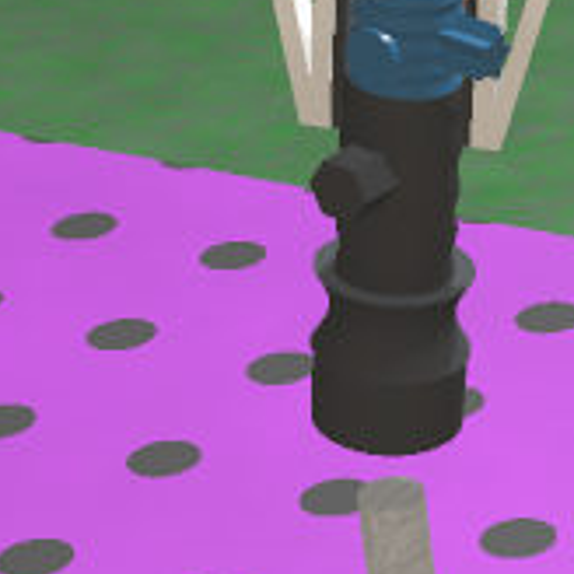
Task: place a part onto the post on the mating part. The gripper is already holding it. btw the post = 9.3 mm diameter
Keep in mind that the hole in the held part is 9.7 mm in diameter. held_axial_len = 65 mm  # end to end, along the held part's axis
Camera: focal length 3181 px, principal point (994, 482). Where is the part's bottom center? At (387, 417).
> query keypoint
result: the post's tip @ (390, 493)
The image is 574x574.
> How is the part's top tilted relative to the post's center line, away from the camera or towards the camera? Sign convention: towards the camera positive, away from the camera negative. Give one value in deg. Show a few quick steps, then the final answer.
If it were straight, the part would be seen about 61° from end-on
It's seen about 59° from end-on
Its top leans 61 - 59 = 2° towards the camera, so its bottom points away from the camera
Final answer: +2
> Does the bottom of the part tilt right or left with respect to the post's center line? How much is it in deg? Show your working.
Bottom at (387, 417)
50 mm back along its center line: (403, 85)
If it were straight, that would be at (343, 78)
The difference has a component of 59.1 px right
At about 7.9 px/mm, that's 59.1 / 7.9 = 7.5 mm
Its top leans asin(7.5 / 50) = 9° that way, so its bottom points left
Final answer: 9 deg left
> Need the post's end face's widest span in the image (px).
68
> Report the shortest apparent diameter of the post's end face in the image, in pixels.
33
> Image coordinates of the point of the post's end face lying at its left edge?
(356, 497)
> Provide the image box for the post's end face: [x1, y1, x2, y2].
[356, 476, 424, 510]
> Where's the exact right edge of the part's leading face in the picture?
(463, 418)
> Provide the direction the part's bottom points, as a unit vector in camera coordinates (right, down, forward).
[-0.14, 0.84, 0.52]
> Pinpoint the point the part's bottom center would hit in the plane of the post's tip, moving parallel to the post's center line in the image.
(396, 488)
